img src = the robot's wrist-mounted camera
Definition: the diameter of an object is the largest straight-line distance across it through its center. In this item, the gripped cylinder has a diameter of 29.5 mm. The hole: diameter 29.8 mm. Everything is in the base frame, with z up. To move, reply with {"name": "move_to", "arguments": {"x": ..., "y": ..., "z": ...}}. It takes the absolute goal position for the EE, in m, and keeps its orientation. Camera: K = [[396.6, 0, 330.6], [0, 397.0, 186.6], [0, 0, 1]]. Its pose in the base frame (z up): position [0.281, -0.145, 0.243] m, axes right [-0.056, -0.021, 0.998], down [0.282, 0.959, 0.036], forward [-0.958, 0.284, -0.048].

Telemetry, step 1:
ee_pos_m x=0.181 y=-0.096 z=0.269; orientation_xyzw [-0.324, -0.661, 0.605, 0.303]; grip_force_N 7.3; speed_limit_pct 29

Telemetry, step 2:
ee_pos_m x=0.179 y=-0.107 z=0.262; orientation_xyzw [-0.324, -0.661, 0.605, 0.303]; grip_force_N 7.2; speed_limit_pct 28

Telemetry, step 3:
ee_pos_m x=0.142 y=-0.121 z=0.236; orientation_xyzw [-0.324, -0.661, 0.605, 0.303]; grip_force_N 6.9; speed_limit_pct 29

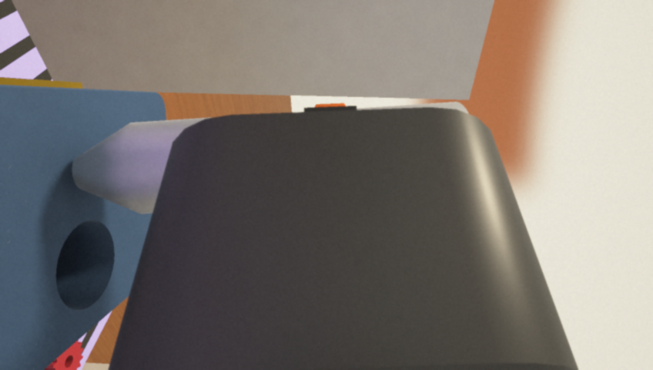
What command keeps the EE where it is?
{"name": "move_to", "arguments": {"x": 0.142, "y": -0.121, "z": 0.236}}
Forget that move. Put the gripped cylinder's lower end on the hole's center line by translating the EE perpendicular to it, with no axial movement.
{"name": "move_to", "arguments": {"x": 0.142, "y": -0.089, "z": 0.236}}
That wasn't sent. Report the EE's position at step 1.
x=0.181 y=-0.096 z=0.269
